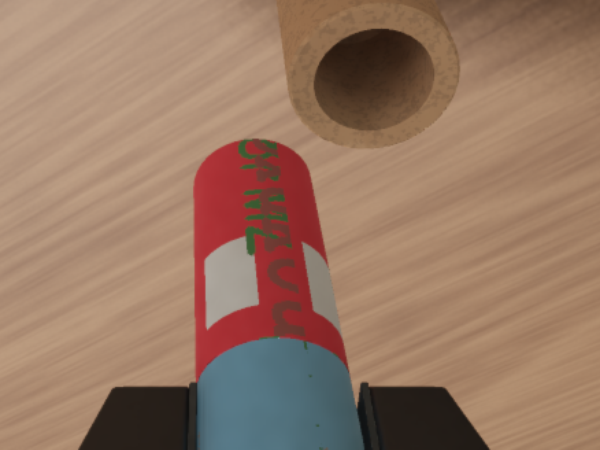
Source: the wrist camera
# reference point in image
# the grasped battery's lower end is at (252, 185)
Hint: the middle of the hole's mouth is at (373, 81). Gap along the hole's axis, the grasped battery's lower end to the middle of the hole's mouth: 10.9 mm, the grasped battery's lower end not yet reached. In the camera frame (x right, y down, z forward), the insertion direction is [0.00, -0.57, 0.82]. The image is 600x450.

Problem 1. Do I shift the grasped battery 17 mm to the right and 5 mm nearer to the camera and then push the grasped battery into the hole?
Yes. It's already straight, so go ahead.
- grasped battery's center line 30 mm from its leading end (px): (272, 384)
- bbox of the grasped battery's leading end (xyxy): [193, 137, 310, 229]
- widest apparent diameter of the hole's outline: 122 px
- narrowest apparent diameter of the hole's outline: 100 px
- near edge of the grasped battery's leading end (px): (241, 138)
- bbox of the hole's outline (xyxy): [313, 28, 434, 130]
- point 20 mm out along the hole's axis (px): (402, 180)
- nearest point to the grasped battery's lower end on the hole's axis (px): (388, 131)
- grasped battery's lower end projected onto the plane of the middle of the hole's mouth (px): (249, 133)
